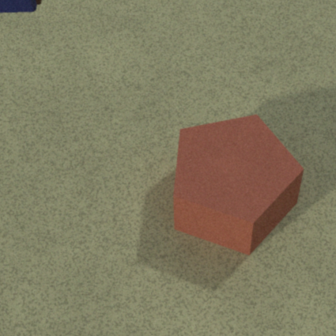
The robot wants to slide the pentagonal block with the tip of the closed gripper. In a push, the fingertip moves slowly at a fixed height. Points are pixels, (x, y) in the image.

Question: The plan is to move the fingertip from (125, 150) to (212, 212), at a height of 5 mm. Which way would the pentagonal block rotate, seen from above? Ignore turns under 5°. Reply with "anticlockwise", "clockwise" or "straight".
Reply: anticlockwise
